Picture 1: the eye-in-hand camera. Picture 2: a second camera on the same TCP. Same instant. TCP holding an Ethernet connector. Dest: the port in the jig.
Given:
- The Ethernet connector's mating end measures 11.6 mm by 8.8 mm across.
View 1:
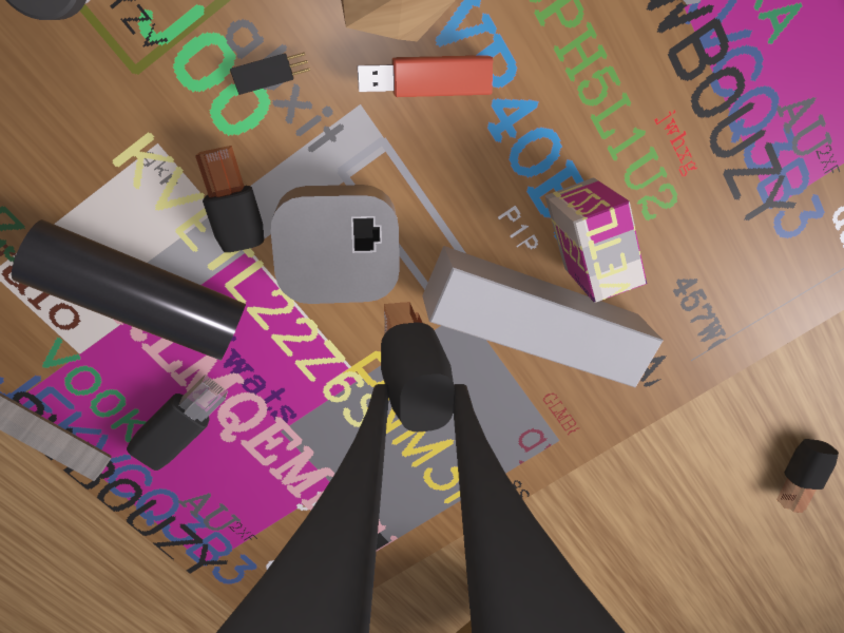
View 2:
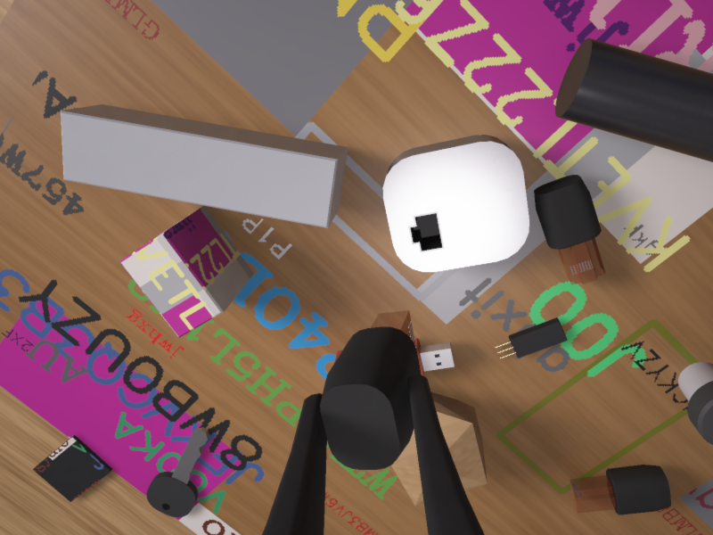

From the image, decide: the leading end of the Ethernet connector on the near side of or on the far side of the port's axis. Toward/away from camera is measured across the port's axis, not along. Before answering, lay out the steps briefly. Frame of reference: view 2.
View 2: tip at [399, 336], port at [428, 232]
View 1: tip at [396, 322], port at [363, 234]
Let g be the gap along the axis, d the offset away from view 2's camera, and s the offset to the right in view 2
s ≈ -6.8 mm
In view 2 it looks 22.0 mm out along the axis: 0.29 g + 0.95 d + 0.06 s = 22.0
In view 1 it looks 22.8 mm out along the axis: 0.3 g - 0.92 d - 0.24 s = 22.8
Solving: g = 73.8 mm, d = 1.1 mm
So: Far side
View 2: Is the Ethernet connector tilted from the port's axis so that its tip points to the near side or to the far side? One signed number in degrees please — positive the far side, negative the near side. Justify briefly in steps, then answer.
Tip at [399, 336]
30 mm back along its center line: [367, 411]
If it were straight, that would be at [391, 423]
The difference has a component of 9.7 px to the near side
At about 5.16 px/mm, that's 9.7 / 5.16 = 1.9 mm
Its rear end leans asin(1.9 / 30) = 4° that way, so its tip points to the far side
So: 4
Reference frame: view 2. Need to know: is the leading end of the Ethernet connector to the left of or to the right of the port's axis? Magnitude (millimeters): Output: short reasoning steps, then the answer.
Tip at [399, 336], port at [428, 232]
Gap along the axis ≈ 73.3 mm
Pushed straight in, it lands at [408, 234]
Its miss has a component of 20.5 px left
Scale that way ≈ 3.01 px/mm
Offset = 20.5 / 3.01 = 6.8 mm
So: Left, 6.8 mm
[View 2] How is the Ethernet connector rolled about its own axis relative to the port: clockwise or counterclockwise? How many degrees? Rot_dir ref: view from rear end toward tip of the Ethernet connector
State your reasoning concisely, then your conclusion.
Across its tip, its midline runs from [379, 338] to [419, 334]
Matched to the port, that would run from [379, 338] to [419, 334]
So it's rolled about 0°
So: 0°
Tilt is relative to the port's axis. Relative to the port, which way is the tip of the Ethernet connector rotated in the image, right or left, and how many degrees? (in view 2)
Right, 8 degrees
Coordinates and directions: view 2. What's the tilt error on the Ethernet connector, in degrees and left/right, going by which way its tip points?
8° right
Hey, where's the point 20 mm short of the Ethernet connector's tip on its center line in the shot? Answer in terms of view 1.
[412, 364]
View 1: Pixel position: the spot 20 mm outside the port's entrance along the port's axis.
[365, 253]
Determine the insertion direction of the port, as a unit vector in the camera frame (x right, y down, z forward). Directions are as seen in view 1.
[-0.10, -0.42, 0.90]
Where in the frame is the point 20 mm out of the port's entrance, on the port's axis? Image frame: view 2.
[429, 252]
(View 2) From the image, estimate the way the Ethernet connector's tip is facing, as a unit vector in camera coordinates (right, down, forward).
[0.25, -0.29, 0.93]
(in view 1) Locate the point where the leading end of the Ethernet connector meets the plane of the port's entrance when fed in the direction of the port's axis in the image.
[382, 235]
